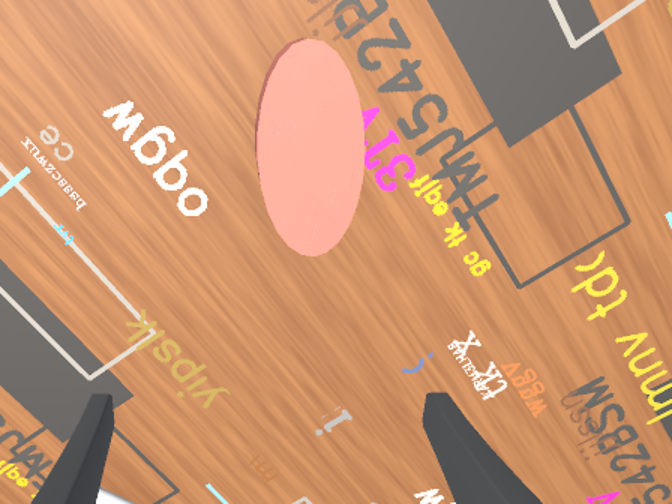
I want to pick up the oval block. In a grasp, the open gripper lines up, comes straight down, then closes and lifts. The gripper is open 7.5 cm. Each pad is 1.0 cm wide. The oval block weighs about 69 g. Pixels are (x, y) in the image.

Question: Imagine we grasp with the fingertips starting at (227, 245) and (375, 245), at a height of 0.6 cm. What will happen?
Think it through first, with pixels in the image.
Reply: Way in: clear.
The fingers overlap it by 1.5 cm from their tips.
They meet a corner or a slope.
That's too steep for friction to hold.
Answer: It slips out as the fingers close.
